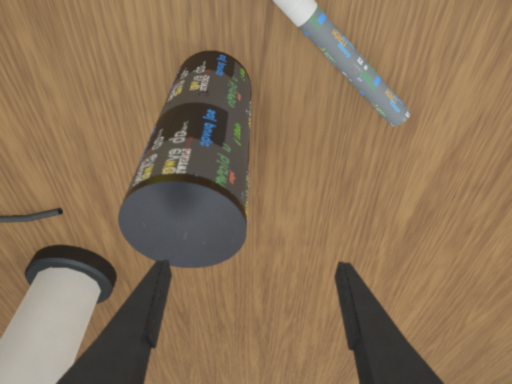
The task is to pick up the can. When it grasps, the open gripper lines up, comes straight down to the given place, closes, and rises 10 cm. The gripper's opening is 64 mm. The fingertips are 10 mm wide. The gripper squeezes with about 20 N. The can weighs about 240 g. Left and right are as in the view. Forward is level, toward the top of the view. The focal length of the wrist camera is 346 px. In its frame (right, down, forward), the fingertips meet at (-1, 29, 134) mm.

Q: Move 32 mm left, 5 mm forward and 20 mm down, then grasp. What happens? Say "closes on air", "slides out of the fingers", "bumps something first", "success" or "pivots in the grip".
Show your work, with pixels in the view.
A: Open fingertips: (100, 221) and (252, 223)
Their height above the table: 131 mm
Way in: clear.
The fingers overlap it by 3 mm from their tips.
Width at the pads: 52 mm
Once gripped, the pads press on it head-on.
Weight: about 240 g
Center of mass: (202, 141), 2 mm horizontally from the middle of where it's gripped
The pads can hold that.
Answer: success

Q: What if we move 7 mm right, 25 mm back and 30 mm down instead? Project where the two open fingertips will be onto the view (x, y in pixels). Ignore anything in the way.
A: (203, 246) and (331, 248)

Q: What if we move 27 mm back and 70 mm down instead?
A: (200, 196) and (309, 198)

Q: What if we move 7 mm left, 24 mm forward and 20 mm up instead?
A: (120, 274) and (335, 276)

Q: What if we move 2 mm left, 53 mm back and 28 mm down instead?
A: (191, 282) and (308, 284)
